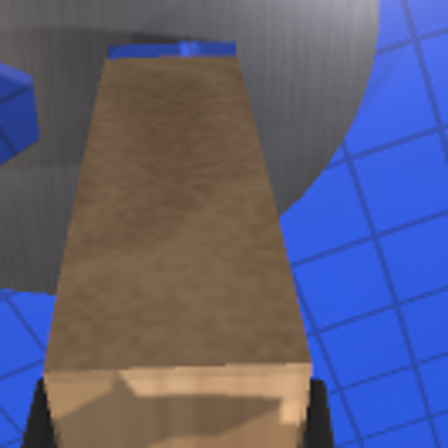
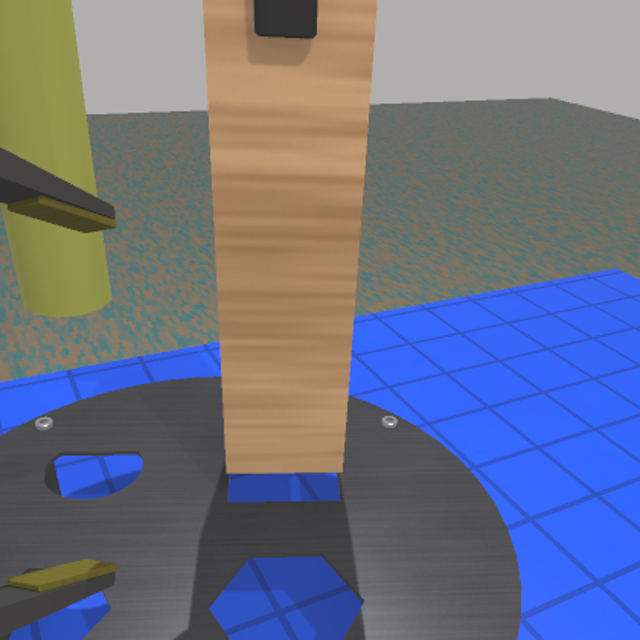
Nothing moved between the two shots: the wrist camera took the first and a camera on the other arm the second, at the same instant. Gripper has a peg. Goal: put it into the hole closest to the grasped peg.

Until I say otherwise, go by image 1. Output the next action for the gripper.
It's lined up and straight, so guide it straight in.
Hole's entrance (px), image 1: [172, 101]
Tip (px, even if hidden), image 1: [172, 114]
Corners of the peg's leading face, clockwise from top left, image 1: [109, 61], [233, 57], [231, 165], [116, 169]
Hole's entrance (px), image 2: [283, 465]
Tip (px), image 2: [283, 441]
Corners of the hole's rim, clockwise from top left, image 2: [232, 435], [332, 434], [341, 500], [226, 502]
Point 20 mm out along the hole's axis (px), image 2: [283, 423]
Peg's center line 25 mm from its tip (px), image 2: [284, 384]
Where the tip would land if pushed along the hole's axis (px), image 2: [283, 466]
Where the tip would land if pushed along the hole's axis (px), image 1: [172, 101]
